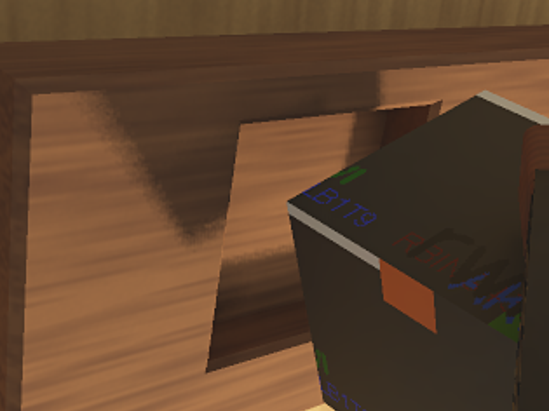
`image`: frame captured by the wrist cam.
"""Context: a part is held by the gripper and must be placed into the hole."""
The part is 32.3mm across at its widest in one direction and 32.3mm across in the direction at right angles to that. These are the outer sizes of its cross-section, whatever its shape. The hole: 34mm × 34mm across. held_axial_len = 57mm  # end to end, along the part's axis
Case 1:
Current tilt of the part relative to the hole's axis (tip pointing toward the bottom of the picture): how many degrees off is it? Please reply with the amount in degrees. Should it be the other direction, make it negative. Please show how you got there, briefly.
Tip at (401, 249)
10 mm back along its center line: (455, 281)
If it were straight, that would be at (456, 284)
The difference has a component of 1.5 px toward the top of the picture
At about 8.01 px/mm, that's 1.5 / 8.01 = 0.2 mm
Its back end leans asin(0.2 / 10) = 1° that way, so its tip points toward the bottom of the picture
So: 1
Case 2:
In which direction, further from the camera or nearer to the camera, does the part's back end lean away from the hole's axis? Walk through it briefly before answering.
If it were straight, the part would be seen about 55° from end-on
It's seen about 52° from end-on
Its back end leans 55 - 52 = 3° nearer to the camera, so its tip points further from the camera
So: Nearer
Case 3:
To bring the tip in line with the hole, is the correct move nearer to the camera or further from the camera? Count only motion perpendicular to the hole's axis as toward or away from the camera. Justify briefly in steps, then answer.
Tip at (401, 249), hole at (326, 233)
Gap along the axis ≈ 13.8 mm
Pushed straight in, it lands at (331, 205)
Its miss has a component of 10.6 px nearer to the camera
Scale that way ≈ 4.66 px/mm
Offset = 10.6 / 4.66 = 2.3 mm
So: Further
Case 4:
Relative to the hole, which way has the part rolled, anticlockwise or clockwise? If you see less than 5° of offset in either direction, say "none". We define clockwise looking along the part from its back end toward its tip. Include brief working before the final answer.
Across its tip, its midline runs from (305, 309) to (487, 195)
Matched to the hole, that would run from (305, 269) to (483, 231)
So it's rolled about 20° anticlockwise
So: Anticlockwise
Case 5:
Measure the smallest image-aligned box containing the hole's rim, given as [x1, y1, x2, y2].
[212, 107, 436, 365]
